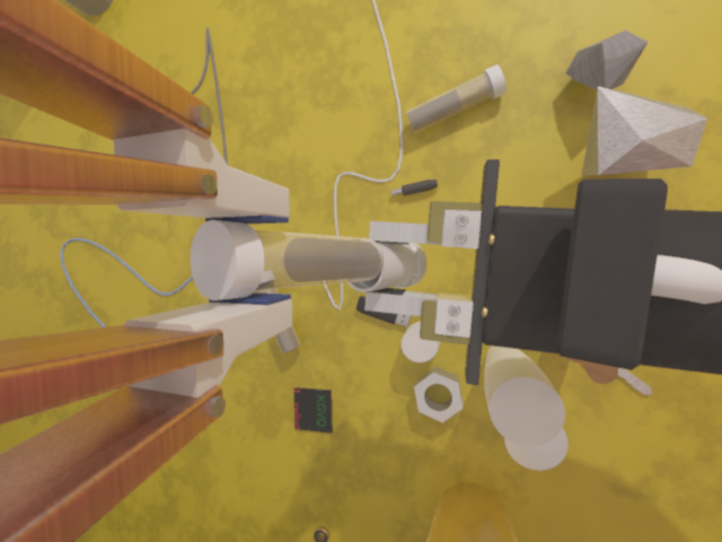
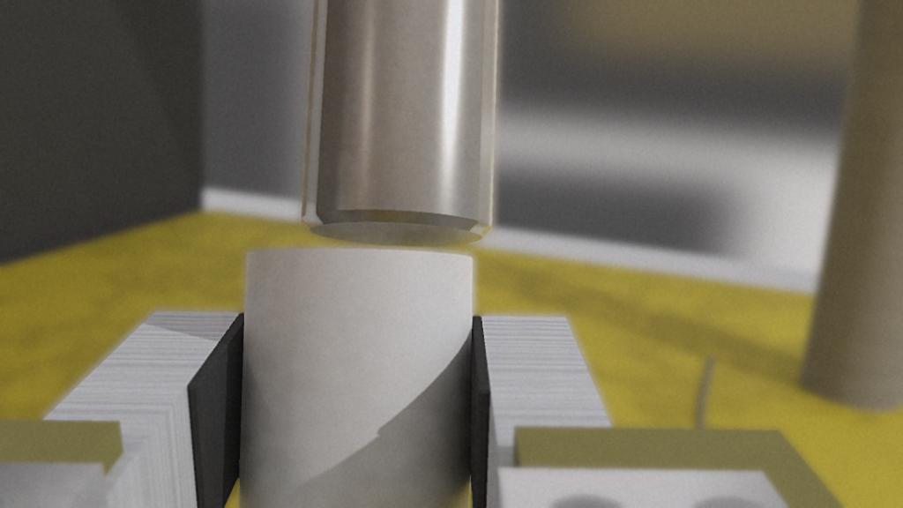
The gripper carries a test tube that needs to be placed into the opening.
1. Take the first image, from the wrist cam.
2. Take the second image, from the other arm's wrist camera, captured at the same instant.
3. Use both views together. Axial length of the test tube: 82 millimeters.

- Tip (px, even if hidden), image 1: (366, 259)
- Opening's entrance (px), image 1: (362, 267)
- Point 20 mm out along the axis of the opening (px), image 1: (338, 269)
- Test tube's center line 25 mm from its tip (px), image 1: (333, 259)
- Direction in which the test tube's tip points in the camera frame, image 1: [0.59, -0.03, 0.81]
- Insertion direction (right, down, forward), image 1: [0.55, -0.05, 0.83]
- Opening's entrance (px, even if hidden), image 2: (361, 256)
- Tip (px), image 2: (396, 235)
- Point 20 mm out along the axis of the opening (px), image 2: (365, 76)
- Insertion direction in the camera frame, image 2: [-0.01, 1.00, -0.07]
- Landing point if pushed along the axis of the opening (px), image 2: (396, 254)
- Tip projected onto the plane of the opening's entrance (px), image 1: (369, 259)
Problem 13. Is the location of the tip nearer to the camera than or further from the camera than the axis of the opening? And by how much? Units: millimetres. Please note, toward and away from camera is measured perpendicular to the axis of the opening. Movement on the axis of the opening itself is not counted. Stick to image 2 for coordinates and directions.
3.8 mm nearer
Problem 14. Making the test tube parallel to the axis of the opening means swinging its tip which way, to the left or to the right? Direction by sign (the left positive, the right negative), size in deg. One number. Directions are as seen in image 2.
-1
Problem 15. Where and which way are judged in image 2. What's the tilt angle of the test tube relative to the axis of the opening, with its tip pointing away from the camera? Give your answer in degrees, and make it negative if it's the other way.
-2
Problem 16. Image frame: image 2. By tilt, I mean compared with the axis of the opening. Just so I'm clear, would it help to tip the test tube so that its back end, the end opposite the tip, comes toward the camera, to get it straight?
Yes
